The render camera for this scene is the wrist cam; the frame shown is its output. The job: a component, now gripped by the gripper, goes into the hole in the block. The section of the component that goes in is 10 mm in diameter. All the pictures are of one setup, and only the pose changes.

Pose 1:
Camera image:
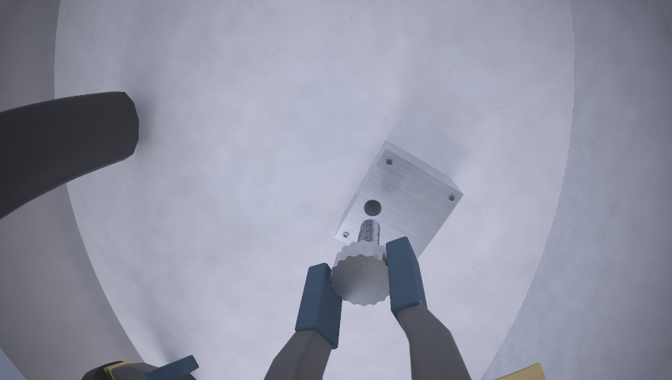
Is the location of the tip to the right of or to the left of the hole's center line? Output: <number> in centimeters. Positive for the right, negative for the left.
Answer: 0.00
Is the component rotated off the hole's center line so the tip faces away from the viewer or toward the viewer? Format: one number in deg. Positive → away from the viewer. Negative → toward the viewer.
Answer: 0.0
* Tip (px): (370, 227)
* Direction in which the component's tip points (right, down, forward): [0.17, -0.32, 0.93]

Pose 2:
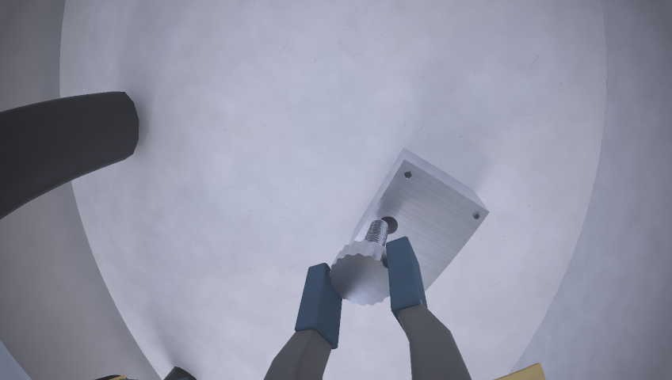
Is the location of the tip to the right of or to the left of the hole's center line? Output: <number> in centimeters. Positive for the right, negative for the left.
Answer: -0.41
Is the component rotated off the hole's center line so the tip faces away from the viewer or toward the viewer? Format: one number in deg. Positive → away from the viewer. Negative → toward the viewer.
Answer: -0.3
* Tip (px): (379, 227)
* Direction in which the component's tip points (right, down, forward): [0.29, -0.31, 0.91]

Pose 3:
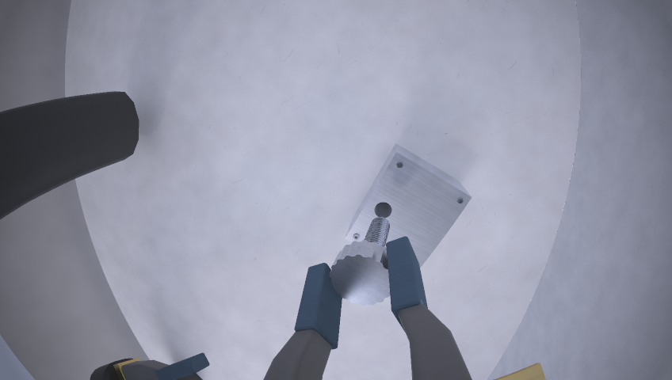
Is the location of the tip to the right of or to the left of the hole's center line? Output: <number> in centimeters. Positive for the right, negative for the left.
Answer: -0.06
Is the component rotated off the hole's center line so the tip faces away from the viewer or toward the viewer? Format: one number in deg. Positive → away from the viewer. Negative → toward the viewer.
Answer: -3.1
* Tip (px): (380, 225)
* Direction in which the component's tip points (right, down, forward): [0.30, -0.35, 0.89]

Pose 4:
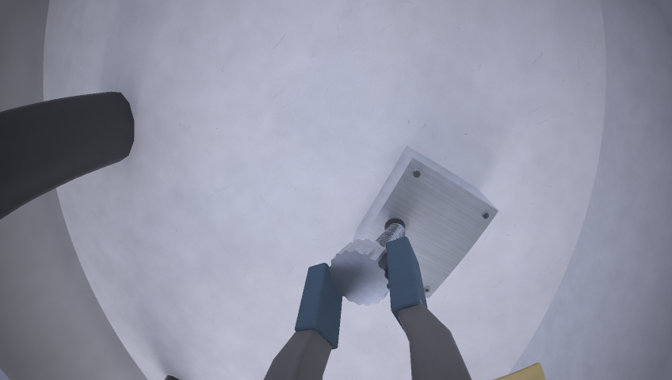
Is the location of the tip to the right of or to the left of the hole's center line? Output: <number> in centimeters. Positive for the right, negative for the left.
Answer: 0.07
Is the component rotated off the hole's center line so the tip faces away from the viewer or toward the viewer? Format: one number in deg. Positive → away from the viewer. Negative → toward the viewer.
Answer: 4.6
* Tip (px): (396, 232)
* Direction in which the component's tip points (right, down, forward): [0.50, -0.25, 0.83]

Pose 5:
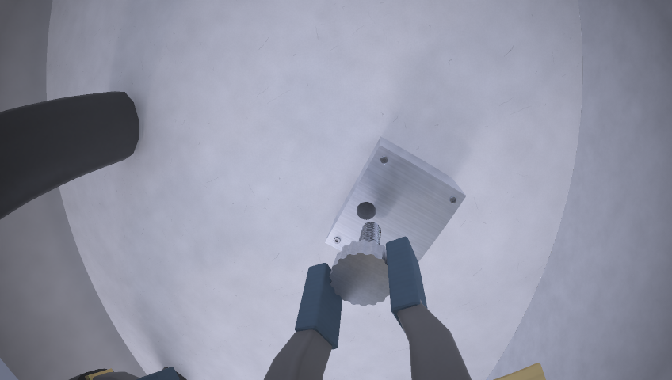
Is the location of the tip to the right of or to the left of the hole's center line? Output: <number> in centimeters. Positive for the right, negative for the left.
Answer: 0.42
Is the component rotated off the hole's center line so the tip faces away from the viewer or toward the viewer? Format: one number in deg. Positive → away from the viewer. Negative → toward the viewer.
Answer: 2.2
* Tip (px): (371, 229)
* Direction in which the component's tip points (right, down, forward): [0.19, -0.28, 0.94]

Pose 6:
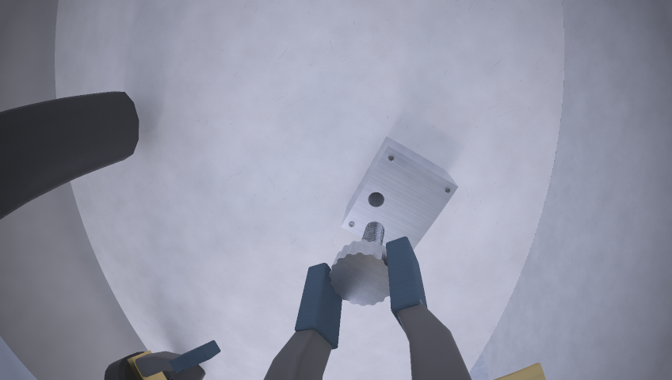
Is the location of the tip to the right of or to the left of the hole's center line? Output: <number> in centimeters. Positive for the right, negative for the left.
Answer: 0.01
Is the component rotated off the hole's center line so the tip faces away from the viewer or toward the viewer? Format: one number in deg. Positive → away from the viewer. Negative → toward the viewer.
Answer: 4.5
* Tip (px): (374, 229)
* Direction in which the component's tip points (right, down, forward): [0.24, -0.28, 0.93]

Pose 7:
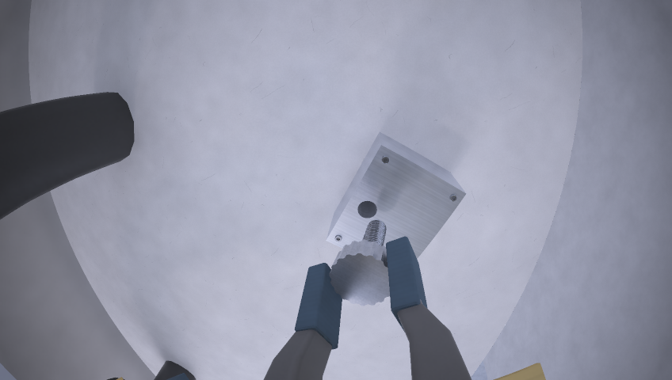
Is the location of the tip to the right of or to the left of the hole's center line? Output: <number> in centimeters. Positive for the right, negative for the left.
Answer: 0.52
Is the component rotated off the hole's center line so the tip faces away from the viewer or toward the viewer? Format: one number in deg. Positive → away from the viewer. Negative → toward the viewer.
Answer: 5.0
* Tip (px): (376, 228)
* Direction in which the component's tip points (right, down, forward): [0.26, -0.31, 0.92]

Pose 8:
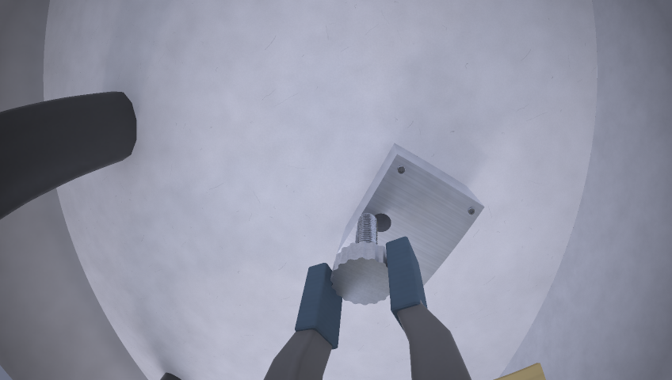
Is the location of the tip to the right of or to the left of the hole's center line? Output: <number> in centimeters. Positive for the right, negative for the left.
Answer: -0.69
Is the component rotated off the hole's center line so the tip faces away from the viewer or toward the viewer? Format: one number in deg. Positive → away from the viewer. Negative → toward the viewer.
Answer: -4.9
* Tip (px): (367, 221)
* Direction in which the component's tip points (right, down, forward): [0.13, -0.40, 0.91]
